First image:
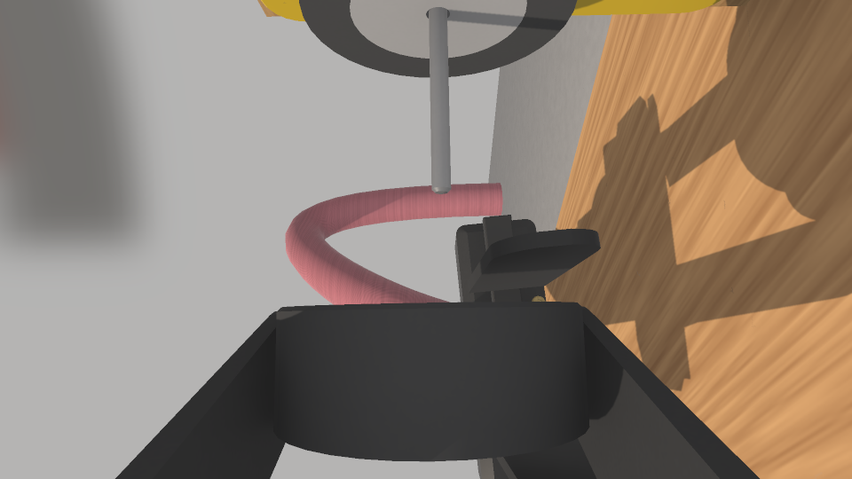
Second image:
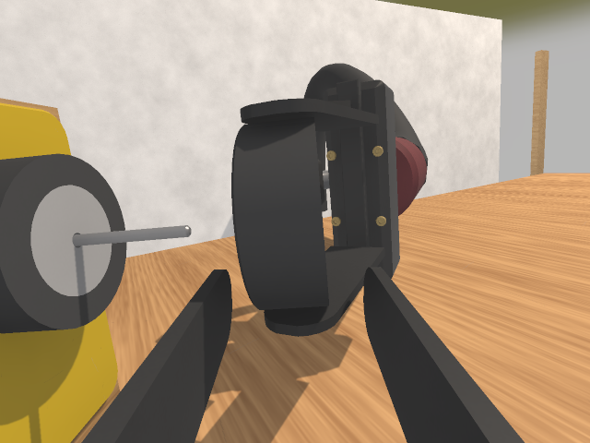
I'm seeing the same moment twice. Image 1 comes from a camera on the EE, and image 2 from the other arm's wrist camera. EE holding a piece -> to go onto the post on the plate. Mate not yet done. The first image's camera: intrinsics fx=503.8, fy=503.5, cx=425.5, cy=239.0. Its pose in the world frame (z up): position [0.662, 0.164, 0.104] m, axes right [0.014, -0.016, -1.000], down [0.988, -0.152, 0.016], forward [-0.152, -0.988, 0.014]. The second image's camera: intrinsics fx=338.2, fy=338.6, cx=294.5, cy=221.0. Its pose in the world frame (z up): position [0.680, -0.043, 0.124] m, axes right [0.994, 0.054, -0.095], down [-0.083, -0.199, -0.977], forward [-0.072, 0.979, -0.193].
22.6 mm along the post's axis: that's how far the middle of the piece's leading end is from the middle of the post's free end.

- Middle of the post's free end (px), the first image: (441, 192)
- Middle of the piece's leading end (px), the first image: (429, 305)
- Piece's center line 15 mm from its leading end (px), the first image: (430, 383)
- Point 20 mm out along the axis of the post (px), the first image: (443, 291)
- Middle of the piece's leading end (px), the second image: (255, 217)
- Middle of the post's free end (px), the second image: (189, 230)
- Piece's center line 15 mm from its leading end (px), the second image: (302, 213)
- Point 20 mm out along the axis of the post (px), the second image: (249, 226)
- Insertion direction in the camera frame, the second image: [-0.99, 0.08, 0.07]
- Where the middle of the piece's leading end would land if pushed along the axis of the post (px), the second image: (187, 223)
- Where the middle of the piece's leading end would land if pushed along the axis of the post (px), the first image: (427, 194)

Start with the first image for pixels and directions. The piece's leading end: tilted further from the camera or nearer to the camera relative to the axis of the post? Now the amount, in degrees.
0°

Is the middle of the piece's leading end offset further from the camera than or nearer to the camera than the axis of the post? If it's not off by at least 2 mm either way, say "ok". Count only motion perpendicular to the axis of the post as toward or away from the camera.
ok
